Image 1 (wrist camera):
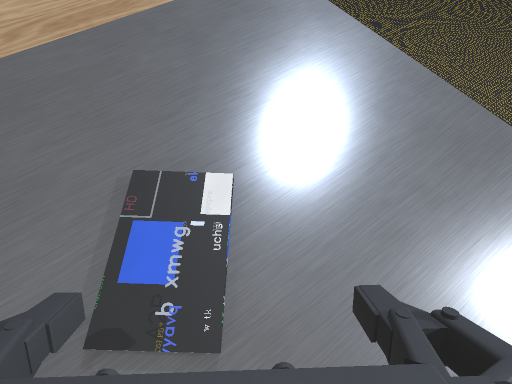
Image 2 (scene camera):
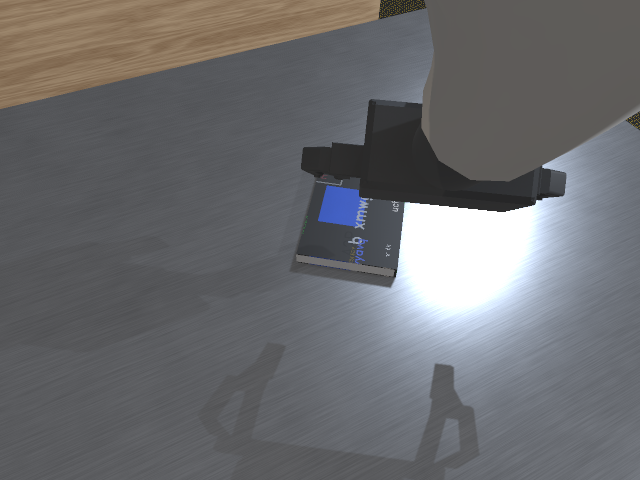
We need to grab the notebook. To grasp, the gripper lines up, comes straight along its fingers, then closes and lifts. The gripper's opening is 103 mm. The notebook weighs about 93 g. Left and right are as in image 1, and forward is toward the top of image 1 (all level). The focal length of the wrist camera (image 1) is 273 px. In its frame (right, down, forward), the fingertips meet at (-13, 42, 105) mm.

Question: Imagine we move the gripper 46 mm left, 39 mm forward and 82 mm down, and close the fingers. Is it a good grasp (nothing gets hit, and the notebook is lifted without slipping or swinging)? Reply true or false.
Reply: true

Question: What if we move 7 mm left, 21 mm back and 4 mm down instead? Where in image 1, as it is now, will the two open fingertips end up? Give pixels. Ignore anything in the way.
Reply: (51, 370) and (338, 360)

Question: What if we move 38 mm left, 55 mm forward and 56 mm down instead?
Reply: (94, 222) and (252, 220)

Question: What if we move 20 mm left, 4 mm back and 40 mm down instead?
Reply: (82, 321) and (288, 315)
